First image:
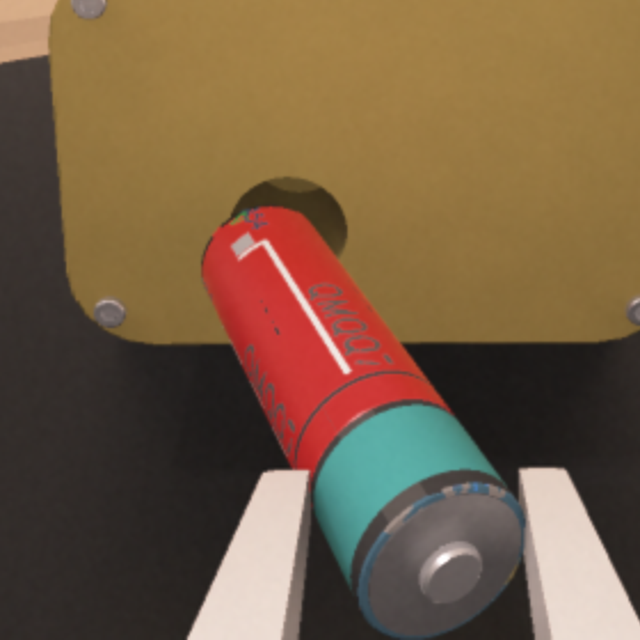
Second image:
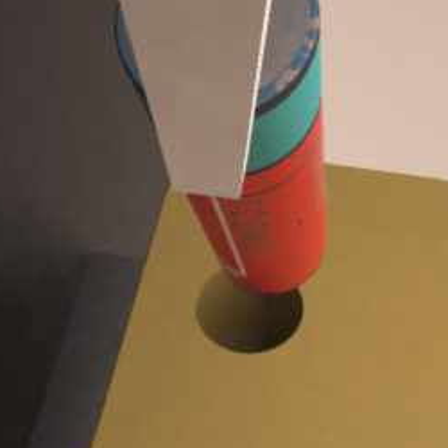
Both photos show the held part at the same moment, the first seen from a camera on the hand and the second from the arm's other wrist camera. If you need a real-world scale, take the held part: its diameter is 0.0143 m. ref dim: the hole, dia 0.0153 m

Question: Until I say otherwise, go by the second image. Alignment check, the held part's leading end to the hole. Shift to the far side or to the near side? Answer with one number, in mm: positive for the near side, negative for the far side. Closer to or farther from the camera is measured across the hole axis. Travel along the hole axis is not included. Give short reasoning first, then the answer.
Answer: The second image: tip at [270, 241], hole at [249, 306]
The first image: tip at [260, 258], hole at [288, 232]
Let g be the gap along the axis, d the offset away from the second image's camera, and s the offset to the right in the second image
s ≈ 2.6 mm
In the second image it looks 8.4 mm out along the axis: 0.55 g + 0.83 d - 0.02 s = 8.4
In the first image it looks -2.8 mm across the axis (right is positive): -0.96 d - 0.27 s = -2.8
Solving: g = 12.1 mm, d = 2.2 mm
Answer: 2.2
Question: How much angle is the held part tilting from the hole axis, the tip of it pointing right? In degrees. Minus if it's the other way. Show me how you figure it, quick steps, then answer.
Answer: Tip at [270, 241]
20 mm back along its center line: [256, 182]
If it were straight, that would be at [276, 124]
The difference has a component of 18.5 px left
At about 9.43 px/mm, that's 18.5 / 9.43 = 2.0 mm
Its tail end leans asin(2.0 / 20) = 6° that way, so its tip points right
Answer: 6
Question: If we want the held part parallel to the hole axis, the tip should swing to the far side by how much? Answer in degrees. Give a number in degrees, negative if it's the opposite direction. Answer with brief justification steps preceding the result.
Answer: If it were straight, the held part would be seen about 38° from end-on
It's seen about 18° from end-on
Its tail end leans 38 - 18 = 20° to the near side, so its tip points to the far side
Answer: -20
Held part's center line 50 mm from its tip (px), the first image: [447, 566]
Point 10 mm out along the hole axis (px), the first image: [283, 268]
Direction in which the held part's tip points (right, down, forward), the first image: [-0.40, -0.33, 0.86]
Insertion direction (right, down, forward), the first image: [-0.05, -0.30, 0.95]
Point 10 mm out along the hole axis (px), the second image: [249, 263]
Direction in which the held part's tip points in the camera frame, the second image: [0.12, 0.10, 0.99]
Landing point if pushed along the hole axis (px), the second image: [268, 294]
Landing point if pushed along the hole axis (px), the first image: [267, 216]
